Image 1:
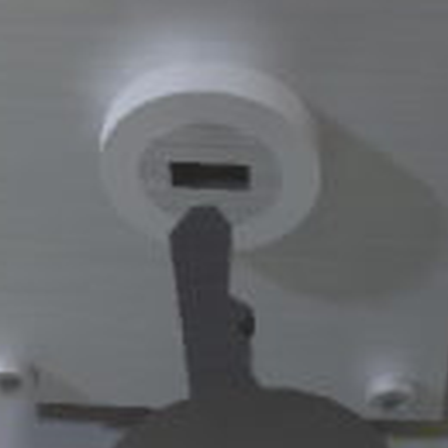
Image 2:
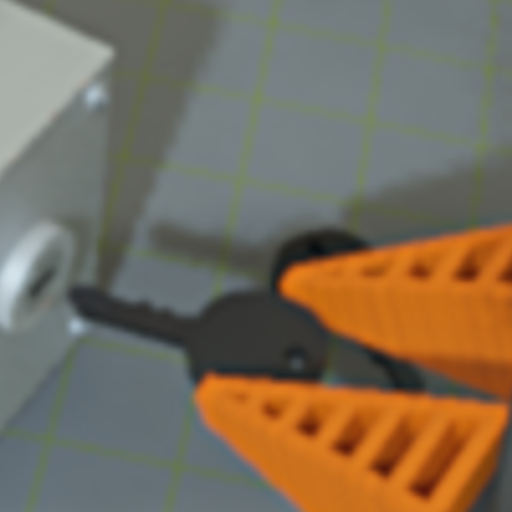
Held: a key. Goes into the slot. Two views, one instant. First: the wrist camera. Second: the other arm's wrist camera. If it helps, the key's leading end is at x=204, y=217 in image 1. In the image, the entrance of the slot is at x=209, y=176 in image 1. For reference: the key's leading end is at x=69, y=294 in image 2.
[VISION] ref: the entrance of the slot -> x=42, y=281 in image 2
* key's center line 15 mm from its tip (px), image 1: x=224, y=344
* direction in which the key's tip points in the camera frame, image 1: [-0.12, -0.82, 0.57]
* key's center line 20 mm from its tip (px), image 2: x=183, y=328
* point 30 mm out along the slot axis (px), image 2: x=196, y=366
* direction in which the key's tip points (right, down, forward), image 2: [-0.89, -0.32, 0.32]
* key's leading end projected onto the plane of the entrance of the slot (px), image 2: x=42, y=279
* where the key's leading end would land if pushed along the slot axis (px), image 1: x=208, y=171

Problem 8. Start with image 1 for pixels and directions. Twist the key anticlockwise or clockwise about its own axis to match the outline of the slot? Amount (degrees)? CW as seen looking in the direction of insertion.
2 deg clockwise

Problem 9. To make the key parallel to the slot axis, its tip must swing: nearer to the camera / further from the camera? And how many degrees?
7 deg nearer

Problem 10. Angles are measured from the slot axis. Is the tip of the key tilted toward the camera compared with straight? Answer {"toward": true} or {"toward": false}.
{"toward": false}

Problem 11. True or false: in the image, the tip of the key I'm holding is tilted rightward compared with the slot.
False

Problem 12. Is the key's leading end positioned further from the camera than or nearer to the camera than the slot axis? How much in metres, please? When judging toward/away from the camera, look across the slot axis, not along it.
0.0006 m nearer

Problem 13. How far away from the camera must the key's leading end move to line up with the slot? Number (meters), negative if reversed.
0.0006

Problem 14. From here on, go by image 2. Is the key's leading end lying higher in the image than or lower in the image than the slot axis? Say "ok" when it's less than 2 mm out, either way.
ok
